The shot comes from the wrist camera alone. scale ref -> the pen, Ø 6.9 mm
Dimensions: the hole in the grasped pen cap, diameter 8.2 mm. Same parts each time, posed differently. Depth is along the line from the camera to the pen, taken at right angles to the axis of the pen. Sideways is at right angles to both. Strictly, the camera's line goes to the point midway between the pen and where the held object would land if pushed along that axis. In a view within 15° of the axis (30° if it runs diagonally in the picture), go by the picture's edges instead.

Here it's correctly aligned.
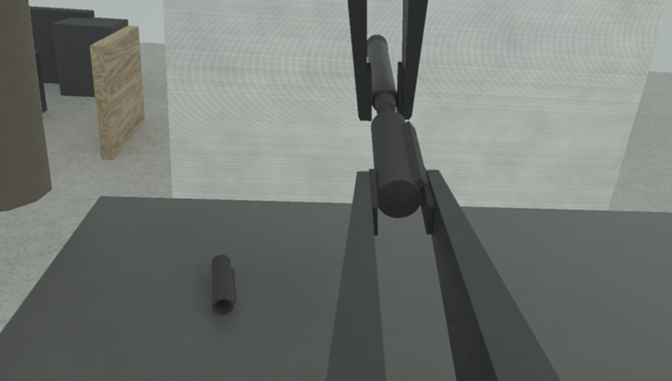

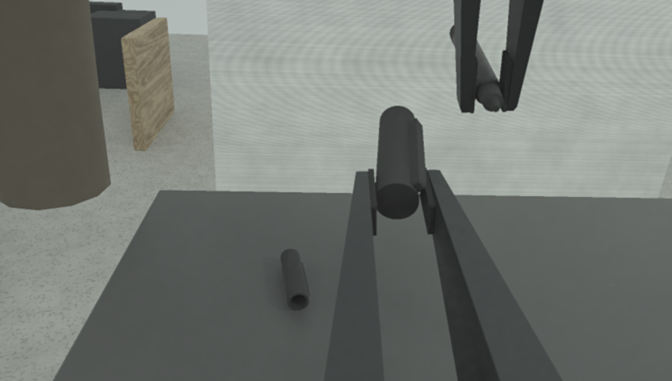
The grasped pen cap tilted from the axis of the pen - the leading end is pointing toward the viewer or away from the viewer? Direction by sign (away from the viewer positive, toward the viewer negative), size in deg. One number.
-1
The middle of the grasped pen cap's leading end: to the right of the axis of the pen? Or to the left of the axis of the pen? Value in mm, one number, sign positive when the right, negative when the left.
-29
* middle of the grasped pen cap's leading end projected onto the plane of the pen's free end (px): (396, 116)
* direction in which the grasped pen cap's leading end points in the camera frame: [0.10, -0.56, 0.82]

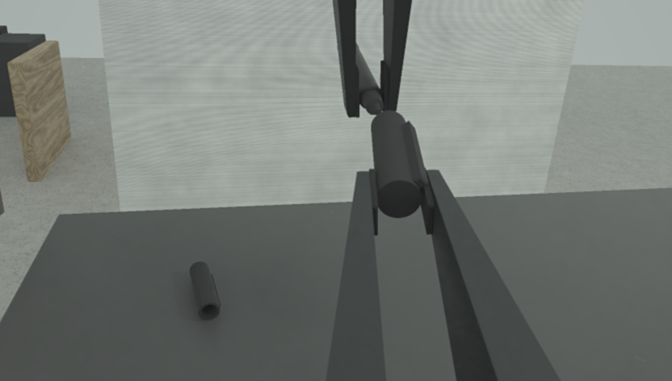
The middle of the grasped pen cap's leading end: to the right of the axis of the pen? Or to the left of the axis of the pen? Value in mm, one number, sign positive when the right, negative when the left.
1
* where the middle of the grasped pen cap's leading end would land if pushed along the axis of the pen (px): (377, 103)
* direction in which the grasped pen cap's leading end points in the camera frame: [0.02, -0.52, 0.86]

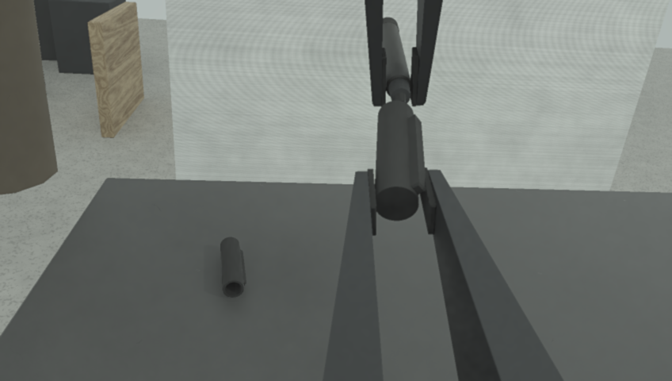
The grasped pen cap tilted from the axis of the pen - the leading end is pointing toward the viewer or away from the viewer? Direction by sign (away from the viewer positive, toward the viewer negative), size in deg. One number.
-4
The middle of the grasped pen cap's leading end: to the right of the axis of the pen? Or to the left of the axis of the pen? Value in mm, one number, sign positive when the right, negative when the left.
-2
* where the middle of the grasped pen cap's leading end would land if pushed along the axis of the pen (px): (393, 102)
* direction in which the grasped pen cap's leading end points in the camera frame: [0.08, -0.62, 0.78]

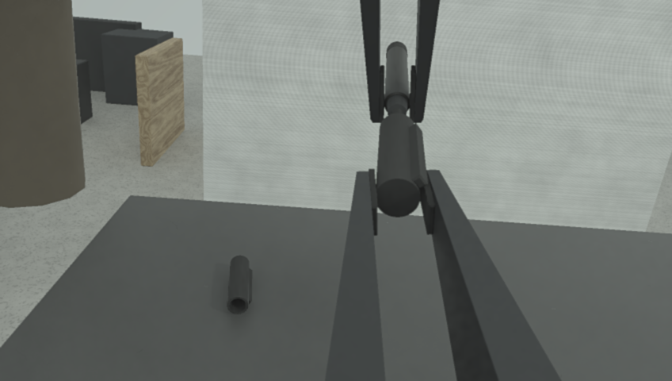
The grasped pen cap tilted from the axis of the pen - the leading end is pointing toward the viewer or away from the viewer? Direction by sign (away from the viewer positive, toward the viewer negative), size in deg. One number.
0
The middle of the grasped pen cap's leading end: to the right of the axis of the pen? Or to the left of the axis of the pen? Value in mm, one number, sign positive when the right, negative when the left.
0
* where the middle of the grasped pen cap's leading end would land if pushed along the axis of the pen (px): (397, 118)
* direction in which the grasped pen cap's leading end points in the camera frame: [0.10, -0.49, 0.87]

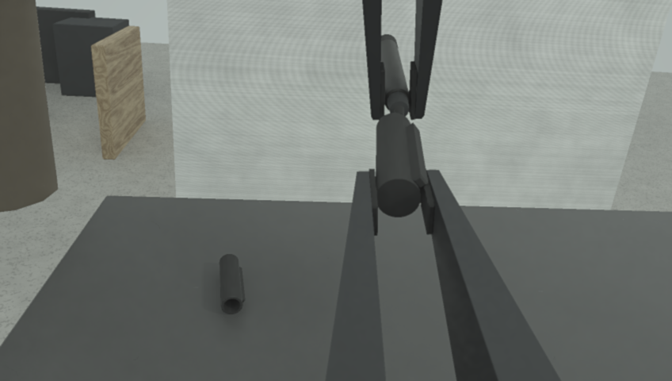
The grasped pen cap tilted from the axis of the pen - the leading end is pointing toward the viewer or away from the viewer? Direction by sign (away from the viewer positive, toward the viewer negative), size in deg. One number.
2
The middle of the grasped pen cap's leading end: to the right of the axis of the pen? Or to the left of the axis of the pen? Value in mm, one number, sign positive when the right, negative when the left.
-3
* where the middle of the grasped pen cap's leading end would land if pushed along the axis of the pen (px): (391, 118)
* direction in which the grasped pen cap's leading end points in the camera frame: [0.07, -0.49, 0.87]

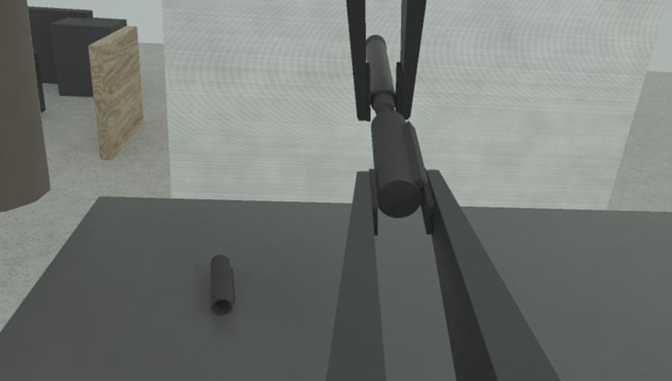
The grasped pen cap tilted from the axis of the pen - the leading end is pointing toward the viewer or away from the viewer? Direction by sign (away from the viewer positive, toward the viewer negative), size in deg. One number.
0
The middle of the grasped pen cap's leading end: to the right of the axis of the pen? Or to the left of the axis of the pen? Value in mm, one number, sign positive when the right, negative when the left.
0
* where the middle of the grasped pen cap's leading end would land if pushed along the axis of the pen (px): (387, 117)
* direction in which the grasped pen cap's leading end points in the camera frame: [0.02, -0.52, 0.86]
